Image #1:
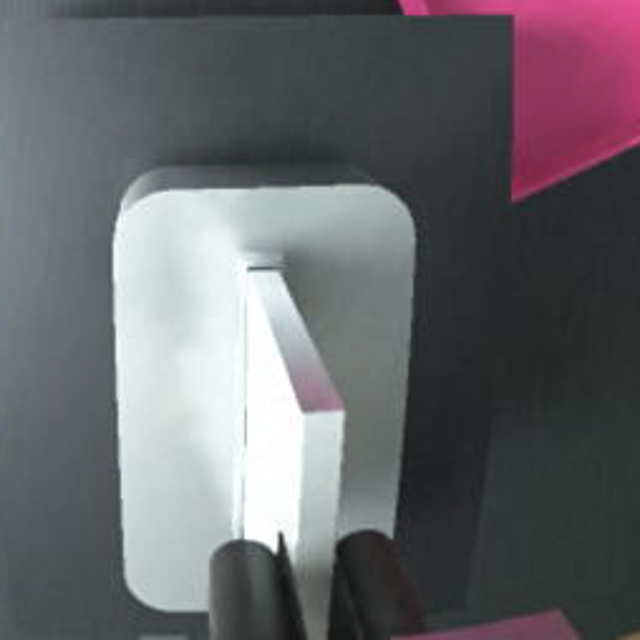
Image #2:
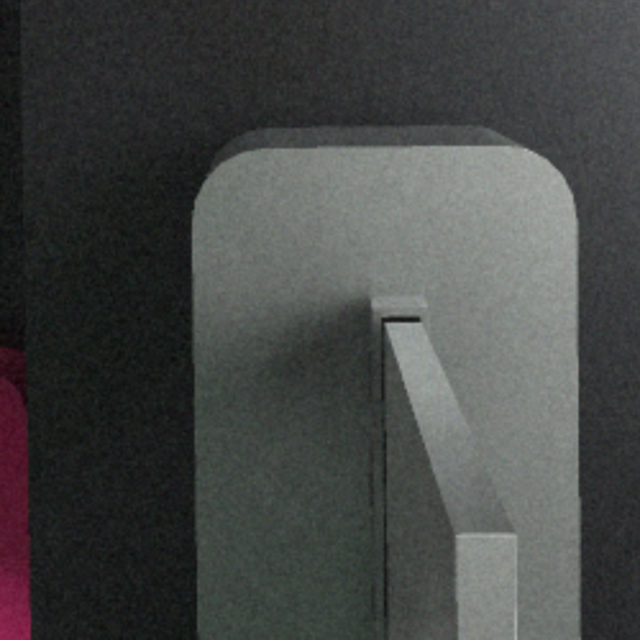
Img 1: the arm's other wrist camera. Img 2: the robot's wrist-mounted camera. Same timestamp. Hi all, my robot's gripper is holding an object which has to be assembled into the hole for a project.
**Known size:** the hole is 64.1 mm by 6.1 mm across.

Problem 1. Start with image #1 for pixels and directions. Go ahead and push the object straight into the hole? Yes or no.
Yes. It's lined up and straight, so slide it straight in.
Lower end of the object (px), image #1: (260, 419)
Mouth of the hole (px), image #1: (260, 416)
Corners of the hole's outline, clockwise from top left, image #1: (246, 267), (278, 266), (270, 541), (242, 543)
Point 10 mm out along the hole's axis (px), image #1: (265, 438)
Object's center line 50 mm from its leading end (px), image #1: (297, 564)
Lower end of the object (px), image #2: (405, 531)
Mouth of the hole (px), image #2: (403, 525)
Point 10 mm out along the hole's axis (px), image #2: (412, 561)
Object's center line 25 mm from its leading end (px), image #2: (429, 632)
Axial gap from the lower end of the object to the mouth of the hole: 0.0015 m
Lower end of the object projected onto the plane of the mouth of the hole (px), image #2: (403, 525)
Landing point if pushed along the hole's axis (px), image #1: (259, 415)
